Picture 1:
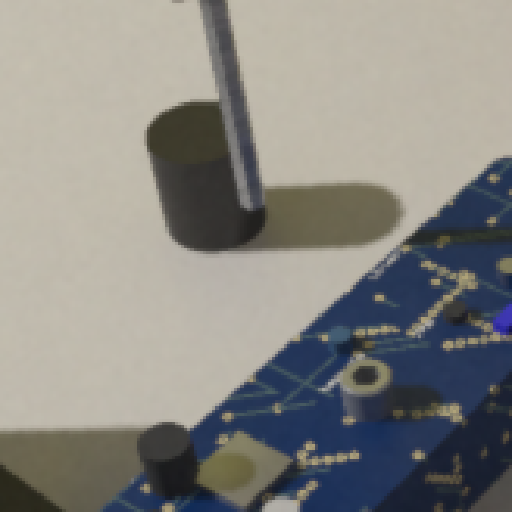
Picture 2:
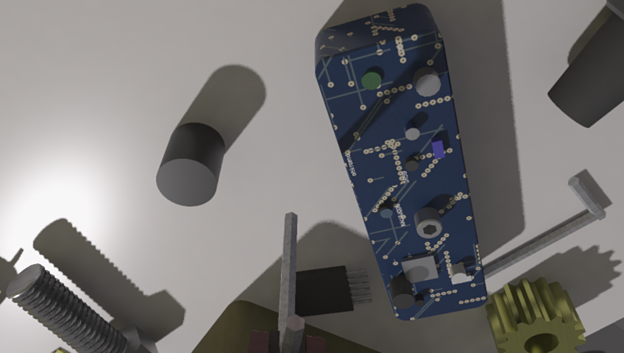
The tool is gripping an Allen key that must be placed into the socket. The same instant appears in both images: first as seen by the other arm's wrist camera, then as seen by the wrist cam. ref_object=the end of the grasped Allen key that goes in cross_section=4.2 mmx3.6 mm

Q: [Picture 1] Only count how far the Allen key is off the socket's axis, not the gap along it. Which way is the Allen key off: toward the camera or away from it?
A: Away from the camera, 41.3 mm.

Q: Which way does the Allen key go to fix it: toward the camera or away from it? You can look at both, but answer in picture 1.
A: Toward the camera, 41.3 mm.

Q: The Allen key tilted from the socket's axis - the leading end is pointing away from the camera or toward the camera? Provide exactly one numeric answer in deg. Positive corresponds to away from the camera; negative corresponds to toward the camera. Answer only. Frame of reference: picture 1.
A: 0
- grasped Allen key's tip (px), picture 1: (254, 203)
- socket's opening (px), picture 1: (365, 375)
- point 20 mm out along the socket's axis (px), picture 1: (349, 276)
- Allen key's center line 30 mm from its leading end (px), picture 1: (222, 49)
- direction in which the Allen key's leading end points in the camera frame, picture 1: [0.00, 0.69, 0.73]
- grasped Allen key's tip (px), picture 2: (291, 216)
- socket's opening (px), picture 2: (429, 229)
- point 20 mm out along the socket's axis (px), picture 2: (441, 278)
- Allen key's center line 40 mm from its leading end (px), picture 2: (286, 326)
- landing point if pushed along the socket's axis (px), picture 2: (291, 211)
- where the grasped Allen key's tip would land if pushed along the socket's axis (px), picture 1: (256, 214)

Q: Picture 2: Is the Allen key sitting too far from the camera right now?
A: No
